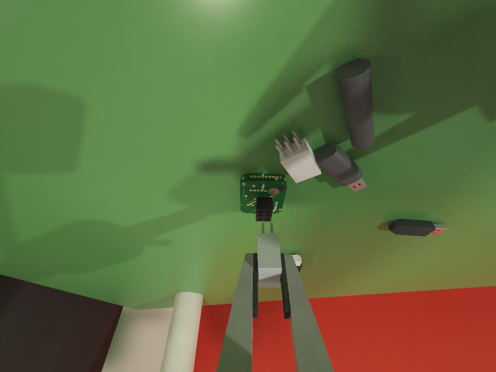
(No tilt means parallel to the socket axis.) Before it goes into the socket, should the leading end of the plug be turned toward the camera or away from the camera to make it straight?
toward
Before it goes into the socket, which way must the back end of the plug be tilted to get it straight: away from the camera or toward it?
The back end must be tilted 15° away from the camera.
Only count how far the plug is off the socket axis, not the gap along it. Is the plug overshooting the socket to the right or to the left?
right
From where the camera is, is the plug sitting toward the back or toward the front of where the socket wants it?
front
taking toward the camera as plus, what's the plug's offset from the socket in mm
+14.9 mm
